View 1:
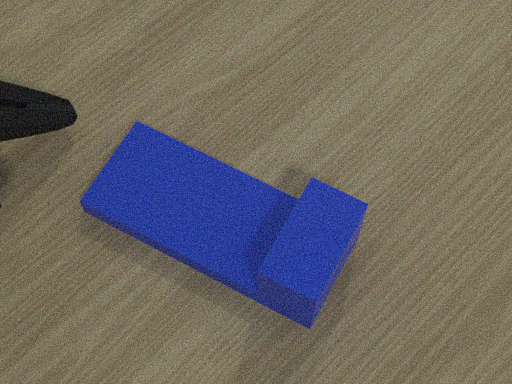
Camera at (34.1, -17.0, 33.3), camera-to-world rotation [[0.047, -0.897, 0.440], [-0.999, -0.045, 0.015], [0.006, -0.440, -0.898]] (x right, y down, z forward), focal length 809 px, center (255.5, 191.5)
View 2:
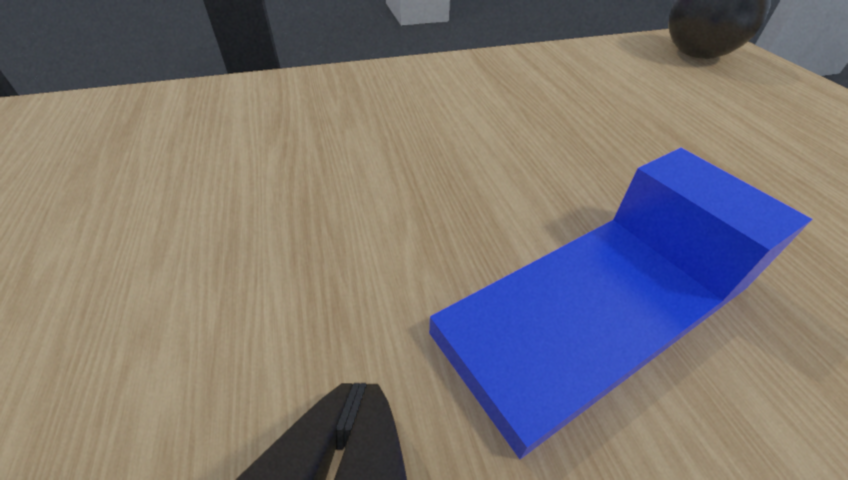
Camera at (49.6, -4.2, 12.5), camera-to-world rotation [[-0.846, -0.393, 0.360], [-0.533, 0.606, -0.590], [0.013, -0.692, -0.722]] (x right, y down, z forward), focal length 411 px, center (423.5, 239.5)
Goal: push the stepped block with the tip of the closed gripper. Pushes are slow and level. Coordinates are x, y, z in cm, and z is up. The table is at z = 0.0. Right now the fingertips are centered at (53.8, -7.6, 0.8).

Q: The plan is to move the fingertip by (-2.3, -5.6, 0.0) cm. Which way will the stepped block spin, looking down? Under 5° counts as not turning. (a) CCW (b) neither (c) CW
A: c
